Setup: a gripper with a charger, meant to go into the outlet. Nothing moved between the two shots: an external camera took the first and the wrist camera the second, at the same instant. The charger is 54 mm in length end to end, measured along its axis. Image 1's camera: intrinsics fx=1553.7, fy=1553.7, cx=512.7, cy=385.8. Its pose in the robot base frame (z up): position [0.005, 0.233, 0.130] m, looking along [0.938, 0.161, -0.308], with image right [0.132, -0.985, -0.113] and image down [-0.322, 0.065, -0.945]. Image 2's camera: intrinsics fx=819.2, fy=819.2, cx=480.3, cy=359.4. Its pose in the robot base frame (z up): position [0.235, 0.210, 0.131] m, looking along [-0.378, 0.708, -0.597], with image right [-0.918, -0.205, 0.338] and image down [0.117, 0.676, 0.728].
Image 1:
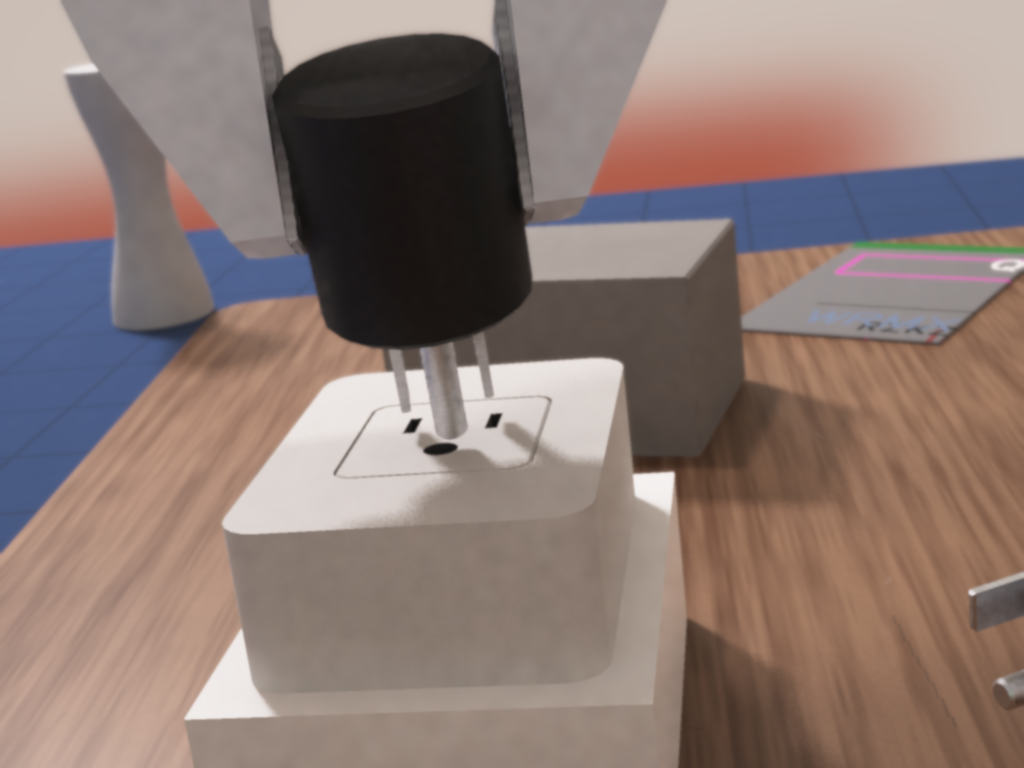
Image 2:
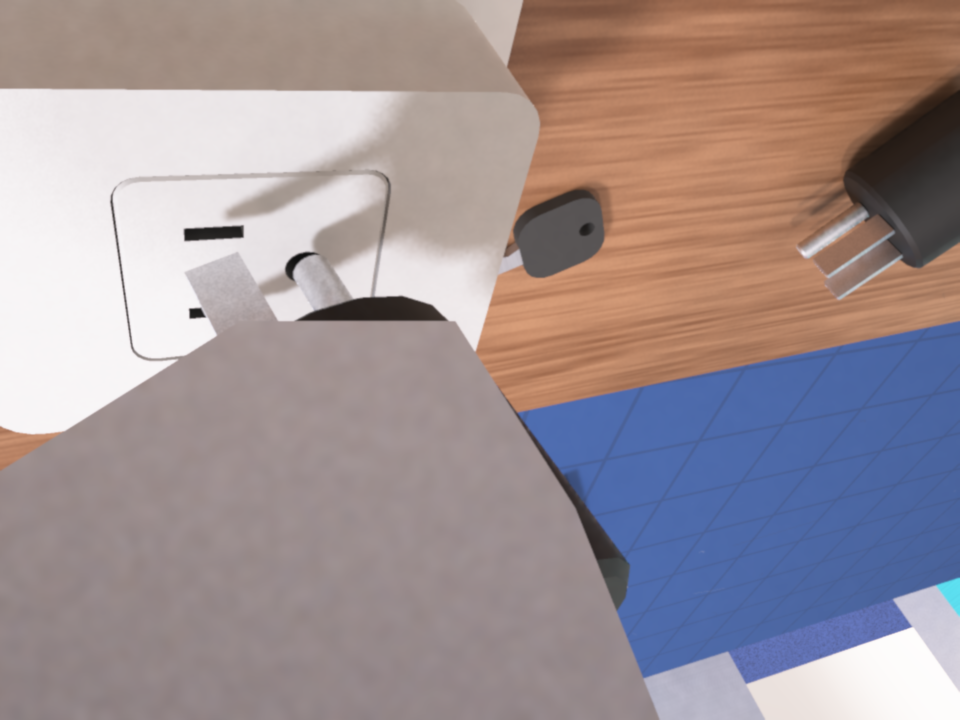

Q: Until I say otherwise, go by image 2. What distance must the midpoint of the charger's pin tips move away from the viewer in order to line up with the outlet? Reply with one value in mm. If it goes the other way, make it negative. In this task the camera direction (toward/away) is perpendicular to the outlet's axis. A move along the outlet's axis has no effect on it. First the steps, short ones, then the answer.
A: Image 2: leading end at [265, 285], outlet at [258, 270]
Image 1: leading end at [449, 412], outlet at [447, 434]
Let g be the gap along the axis, d the offset away from image 2's camera, and s the offset to the right in image 2
s ≈ 0.3 mm
In image 2 it looks 1.8 mm out along the axis: 0.68 g + 0.74 d = 1.8
In image 1 it looks 3.2 mm out along the axis: 0.94 g - 0.33 s = 3.2
Solving: g = 3.5 mm, d = -0.8 mm
Answer: +0.8
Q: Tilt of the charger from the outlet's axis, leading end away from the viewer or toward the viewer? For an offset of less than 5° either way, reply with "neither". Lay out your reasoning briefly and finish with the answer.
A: Leading end at [265, 285]
10 mm back along its center line: [298, 341]
If it were straight, that would be at [280, 343]
The difference has a component of 2.6 px away from the viewer
At about 5.88 px/mm, that's 2.6 / 5.88 = 0.4 mm
Its tail end leans asin(0.4 / 10) = 2° that way, so its leading end points toward the viewer
Answer: neither
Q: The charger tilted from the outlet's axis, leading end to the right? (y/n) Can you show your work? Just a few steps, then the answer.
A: Leading end at [265, 285]
10 mm back along its center line: [298, 341]
If it were straight, that would be at [280, 343]
The difference has a component of 17.4 px to the right
At about 8.92 px/mm, that's 17.4 / 8.92 = 2.0 mm
Its tail end leans asin(2.0 / 10) = 12° that way, so its leading end points to the left
Answer: No
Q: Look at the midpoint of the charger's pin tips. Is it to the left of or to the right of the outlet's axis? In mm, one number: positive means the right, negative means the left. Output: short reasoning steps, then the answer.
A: Leading end at [265, 285], outlet at [258, 270]
Gap along the axis ≈ 3.5 mm
Pushed straight in, it lands at [259, 265]
Its miss has a component of 2.8 px to the right
Scale that way ≈ 8.26 px/mm
Offset = 2.8 / 8.26 = 0.3 mm
Answer: +0.3
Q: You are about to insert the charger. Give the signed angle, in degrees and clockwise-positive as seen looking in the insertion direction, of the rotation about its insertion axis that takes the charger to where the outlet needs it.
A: +13°
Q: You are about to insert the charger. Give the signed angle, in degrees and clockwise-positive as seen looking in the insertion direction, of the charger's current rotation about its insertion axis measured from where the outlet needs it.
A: -13°
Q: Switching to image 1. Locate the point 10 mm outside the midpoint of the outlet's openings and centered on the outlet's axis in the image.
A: [438, 371]
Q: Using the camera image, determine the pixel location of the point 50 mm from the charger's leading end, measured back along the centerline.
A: [389, 94]
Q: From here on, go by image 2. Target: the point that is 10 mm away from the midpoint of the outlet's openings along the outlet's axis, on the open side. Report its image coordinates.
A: [273, 327]
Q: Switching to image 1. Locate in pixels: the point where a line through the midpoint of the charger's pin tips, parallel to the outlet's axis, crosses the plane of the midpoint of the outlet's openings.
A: [452, 435]
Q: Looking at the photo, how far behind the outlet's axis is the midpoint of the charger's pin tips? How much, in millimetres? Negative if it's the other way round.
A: -0.3
